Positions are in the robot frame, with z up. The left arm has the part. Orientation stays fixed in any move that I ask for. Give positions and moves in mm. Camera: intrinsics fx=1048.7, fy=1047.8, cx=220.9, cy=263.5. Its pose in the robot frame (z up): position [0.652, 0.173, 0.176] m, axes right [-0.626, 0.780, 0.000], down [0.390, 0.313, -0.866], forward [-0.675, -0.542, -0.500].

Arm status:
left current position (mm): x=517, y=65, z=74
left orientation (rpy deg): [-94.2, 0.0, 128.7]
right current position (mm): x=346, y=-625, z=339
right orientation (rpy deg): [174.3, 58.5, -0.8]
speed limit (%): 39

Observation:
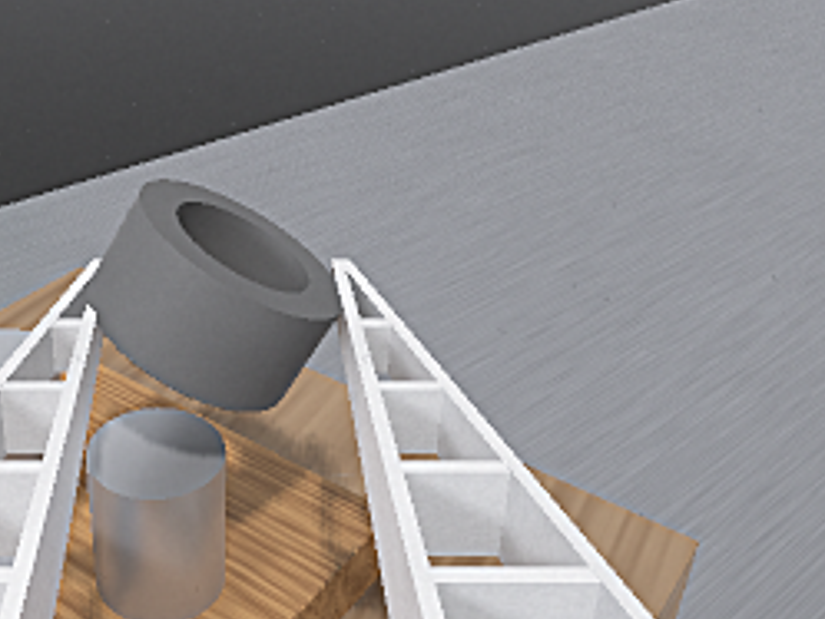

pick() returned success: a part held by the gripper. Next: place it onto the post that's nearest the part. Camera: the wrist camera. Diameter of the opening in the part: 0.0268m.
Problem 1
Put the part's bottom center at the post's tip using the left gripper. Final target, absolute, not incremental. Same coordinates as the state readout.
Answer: x=528, y=67, z=56

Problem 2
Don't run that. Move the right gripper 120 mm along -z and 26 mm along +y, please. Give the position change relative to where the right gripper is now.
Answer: x=0, y=26, z=-120
